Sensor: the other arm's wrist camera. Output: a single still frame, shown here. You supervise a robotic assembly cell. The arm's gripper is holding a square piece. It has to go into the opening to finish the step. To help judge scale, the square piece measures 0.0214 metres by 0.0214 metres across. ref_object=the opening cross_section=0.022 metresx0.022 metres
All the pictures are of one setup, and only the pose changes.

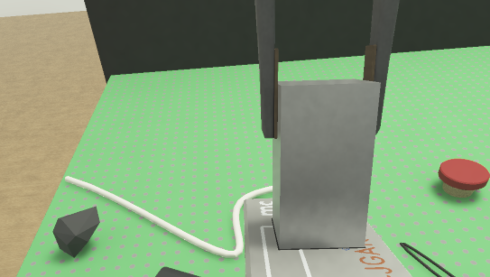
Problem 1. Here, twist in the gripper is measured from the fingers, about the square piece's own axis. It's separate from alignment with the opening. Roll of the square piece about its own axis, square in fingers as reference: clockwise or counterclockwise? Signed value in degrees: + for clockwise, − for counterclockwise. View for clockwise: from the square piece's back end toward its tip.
0

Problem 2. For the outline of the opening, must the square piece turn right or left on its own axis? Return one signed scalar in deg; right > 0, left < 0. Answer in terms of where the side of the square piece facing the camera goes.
0

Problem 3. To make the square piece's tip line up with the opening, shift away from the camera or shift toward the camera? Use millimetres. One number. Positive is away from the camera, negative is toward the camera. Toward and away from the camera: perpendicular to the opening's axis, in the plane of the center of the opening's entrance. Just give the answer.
0.0

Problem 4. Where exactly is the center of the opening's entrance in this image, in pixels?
(314, 231)

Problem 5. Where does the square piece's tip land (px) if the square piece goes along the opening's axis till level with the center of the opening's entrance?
(314, 231)

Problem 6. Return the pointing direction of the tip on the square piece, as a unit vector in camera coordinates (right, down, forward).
[0.03, 0.93, 0.36]

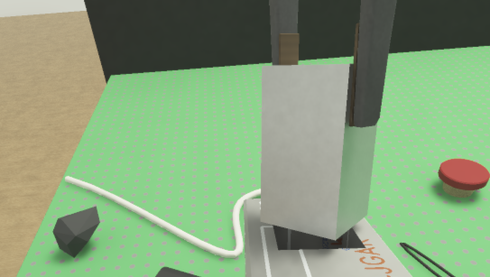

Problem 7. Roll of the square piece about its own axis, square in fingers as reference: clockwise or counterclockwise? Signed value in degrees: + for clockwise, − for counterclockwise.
-23

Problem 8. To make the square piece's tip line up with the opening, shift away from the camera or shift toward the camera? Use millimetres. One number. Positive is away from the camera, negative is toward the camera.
0.0

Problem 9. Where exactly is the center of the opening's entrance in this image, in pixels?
(314, 231)

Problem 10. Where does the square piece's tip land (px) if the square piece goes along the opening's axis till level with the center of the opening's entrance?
(314, 231)

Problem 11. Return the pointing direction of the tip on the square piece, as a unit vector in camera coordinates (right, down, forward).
[0.02, 0.94, 0.35]

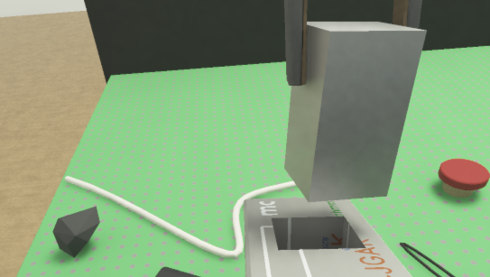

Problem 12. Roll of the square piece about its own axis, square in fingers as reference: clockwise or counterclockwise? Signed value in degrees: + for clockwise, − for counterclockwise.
-7

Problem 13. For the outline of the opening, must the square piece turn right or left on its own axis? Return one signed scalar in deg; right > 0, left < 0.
-11

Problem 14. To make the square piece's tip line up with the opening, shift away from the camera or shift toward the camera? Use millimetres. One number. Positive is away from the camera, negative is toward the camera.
-6.6

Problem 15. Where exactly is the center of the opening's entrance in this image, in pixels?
(314, 231)

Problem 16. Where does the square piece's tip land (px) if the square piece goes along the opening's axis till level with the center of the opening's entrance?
(329, 223)

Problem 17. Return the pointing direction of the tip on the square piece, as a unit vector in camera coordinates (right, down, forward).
[-0.01, 0.86, 0.51]

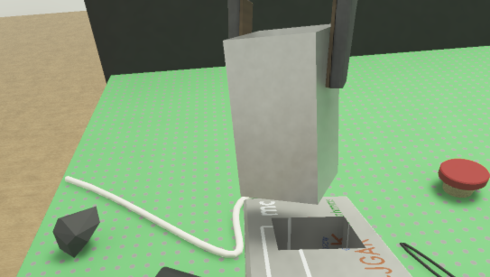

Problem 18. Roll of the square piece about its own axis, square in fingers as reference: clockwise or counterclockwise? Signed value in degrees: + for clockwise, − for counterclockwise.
0

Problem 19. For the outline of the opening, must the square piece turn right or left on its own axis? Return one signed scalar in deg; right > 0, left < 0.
26

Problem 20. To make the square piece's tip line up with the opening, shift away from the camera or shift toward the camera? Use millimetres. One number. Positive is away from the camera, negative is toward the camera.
-5.2

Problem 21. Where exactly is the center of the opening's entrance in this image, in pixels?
(314, 231)

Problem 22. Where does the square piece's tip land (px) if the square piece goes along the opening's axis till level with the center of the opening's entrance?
(289, 223)

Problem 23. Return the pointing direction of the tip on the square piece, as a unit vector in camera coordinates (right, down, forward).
[0.11, 0.88, 0.46]

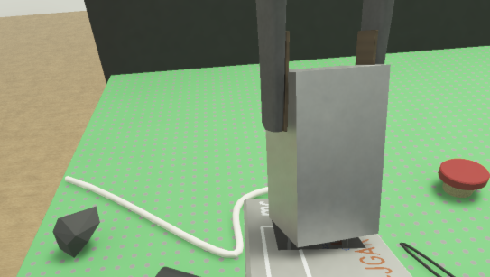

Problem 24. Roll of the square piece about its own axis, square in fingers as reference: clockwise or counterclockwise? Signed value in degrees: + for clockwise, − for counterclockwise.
12

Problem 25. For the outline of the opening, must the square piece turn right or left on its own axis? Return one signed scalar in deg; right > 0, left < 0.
-14

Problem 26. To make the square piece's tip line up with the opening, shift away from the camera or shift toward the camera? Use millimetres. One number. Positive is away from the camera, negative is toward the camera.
2.8

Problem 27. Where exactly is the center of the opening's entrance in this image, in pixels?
(314, 231)

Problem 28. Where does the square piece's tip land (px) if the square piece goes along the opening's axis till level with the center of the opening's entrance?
(319, 236)

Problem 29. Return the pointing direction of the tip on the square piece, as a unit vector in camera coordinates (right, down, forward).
[0.07, 0.93, 0.36]

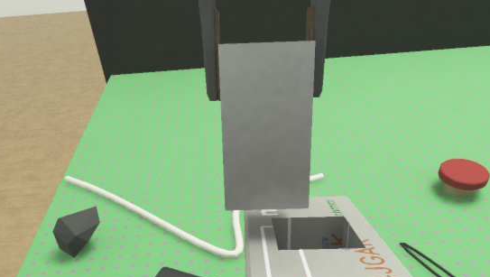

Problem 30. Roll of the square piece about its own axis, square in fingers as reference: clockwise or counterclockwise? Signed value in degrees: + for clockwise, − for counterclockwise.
0

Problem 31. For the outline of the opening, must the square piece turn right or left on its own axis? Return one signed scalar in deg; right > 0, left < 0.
0

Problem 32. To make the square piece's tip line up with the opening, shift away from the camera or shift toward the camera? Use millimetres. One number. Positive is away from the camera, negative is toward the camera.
-3.0

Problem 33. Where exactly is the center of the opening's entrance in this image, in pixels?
(314, 231)

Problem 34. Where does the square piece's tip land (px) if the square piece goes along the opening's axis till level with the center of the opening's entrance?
(264, 226)

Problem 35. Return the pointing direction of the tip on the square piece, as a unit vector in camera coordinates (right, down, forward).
[0.03, 0.93, 0.36]

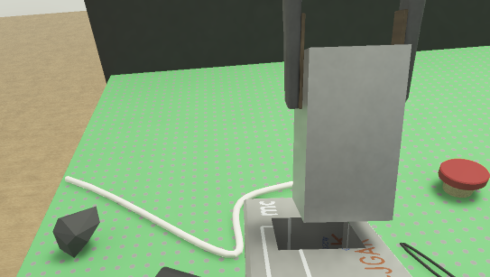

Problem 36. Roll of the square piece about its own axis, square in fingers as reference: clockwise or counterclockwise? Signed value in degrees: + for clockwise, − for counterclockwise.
0

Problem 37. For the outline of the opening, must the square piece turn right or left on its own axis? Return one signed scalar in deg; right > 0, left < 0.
0

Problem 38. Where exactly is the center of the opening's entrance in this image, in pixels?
(314, 231)

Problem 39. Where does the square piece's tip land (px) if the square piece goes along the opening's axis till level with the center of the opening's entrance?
(335, 232)

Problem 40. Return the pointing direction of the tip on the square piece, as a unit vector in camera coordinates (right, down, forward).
[0.03, 0.95, 0.32]

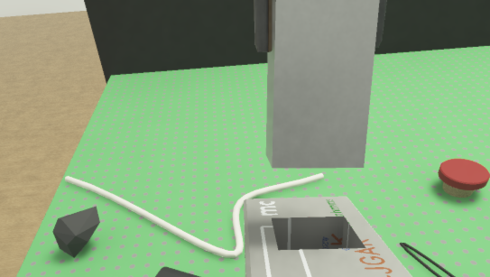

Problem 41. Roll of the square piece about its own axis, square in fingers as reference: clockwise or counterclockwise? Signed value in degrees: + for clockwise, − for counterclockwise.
0

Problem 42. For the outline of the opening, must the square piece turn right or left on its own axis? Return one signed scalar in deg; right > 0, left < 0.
0

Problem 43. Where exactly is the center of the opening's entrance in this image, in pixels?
(314, 231)

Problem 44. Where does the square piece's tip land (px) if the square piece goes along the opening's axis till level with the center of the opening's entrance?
(307, 231)

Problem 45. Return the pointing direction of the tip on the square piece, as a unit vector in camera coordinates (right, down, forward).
[0.01, 0.96, 0.30]
